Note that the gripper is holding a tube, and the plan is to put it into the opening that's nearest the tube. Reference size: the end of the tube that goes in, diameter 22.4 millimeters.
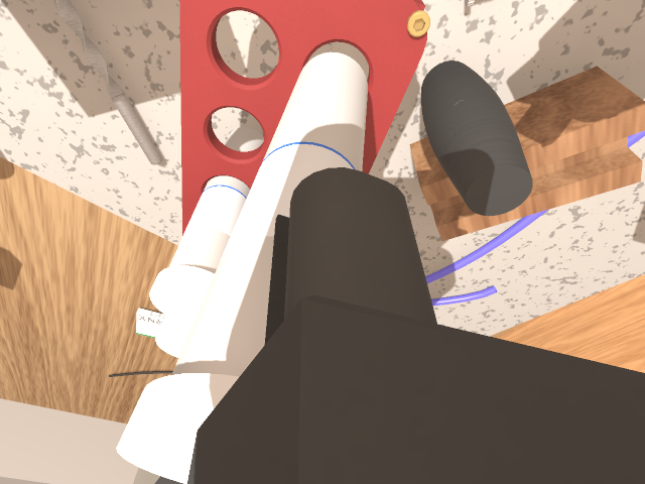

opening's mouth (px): [336, 79]
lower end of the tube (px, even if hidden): [332, 89]
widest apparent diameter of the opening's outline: 68 px
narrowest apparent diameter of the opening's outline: 65 px
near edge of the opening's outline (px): [338, 43]
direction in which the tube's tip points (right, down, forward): [0.13, -0.71, 0.69]
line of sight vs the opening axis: 21°
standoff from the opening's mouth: 13 mm
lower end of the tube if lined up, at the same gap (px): [336, 95]
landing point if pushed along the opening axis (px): [333, 74]
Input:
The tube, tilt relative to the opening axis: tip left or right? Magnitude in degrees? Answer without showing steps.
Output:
4° right
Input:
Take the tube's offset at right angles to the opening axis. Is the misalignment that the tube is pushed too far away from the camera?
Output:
No
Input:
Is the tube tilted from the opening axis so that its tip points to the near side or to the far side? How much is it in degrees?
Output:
0°
